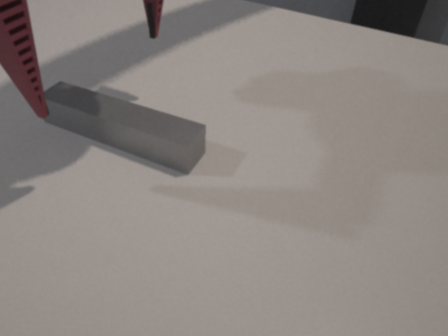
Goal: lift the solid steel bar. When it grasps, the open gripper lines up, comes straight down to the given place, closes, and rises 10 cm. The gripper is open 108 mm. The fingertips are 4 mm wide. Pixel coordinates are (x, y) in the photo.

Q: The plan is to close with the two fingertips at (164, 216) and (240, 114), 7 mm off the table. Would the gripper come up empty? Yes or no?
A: Yes
